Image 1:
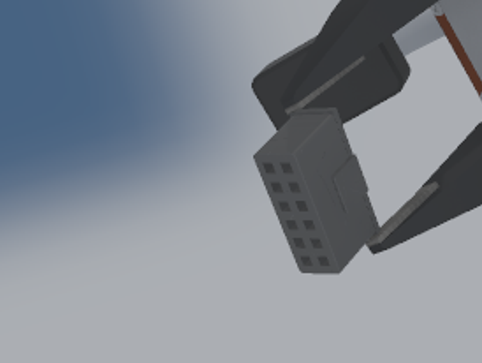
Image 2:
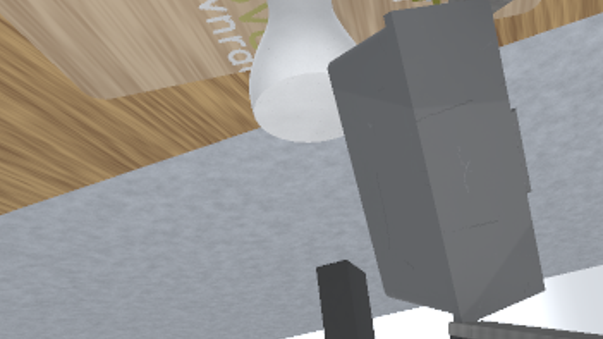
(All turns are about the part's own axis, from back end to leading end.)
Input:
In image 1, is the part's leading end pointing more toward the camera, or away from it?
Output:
Toward
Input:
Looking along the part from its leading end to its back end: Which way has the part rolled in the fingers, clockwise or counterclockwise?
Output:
Clockwise
